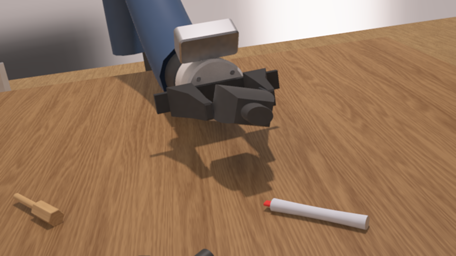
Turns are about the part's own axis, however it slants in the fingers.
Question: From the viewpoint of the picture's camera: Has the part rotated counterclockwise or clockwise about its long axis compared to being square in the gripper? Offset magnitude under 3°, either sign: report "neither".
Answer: clockwise
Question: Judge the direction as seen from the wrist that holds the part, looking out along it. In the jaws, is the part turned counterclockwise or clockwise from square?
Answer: counterclockwise
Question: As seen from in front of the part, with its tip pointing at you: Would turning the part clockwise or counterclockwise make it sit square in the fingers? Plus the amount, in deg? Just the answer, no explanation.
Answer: 18° counterclockwise
